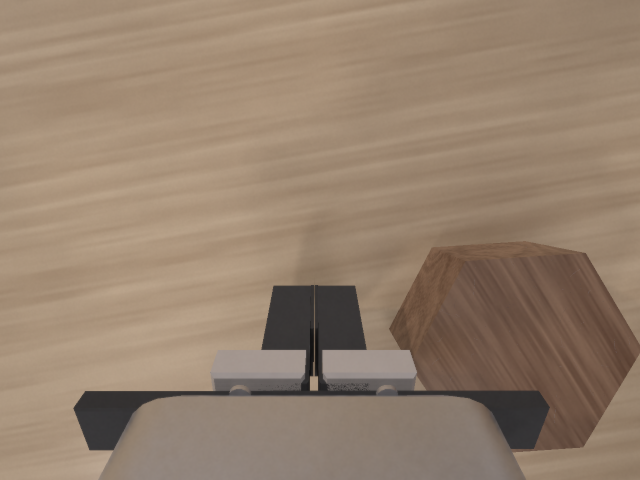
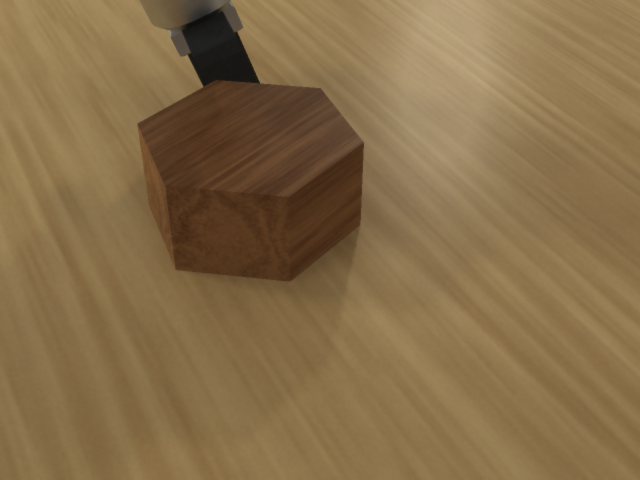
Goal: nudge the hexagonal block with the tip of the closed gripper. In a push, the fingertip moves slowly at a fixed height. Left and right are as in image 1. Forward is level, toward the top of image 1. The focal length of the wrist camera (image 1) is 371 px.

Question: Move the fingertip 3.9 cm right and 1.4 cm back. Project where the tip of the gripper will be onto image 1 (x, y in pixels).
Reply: (420, 344)

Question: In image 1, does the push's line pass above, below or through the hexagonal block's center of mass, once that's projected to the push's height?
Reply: Below it

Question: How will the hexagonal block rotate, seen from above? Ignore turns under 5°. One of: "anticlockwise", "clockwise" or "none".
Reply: anticlockwise

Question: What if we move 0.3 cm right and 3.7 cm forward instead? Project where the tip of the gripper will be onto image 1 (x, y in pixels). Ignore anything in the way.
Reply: (323, 205)

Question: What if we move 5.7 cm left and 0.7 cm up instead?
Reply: (150, 313)
